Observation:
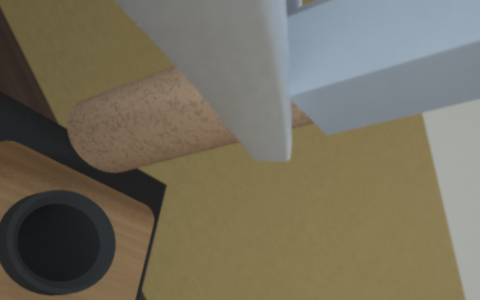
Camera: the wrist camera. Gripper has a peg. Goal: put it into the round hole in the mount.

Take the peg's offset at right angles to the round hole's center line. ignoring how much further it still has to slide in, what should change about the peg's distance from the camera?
make it closer
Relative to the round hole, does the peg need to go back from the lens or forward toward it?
Forward toward the lens, 11.5 mm.
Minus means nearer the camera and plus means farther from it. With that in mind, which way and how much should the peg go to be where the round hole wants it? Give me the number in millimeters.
-11.5 mm
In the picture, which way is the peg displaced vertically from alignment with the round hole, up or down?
Up
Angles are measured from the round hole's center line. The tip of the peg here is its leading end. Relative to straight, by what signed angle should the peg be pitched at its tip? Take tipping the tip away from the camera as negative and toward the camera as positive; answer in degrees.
+5°
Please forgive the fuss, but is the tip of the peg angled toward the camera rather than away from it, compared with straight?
No
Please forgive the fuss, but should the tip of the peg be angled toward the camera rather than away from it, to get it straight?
Yes
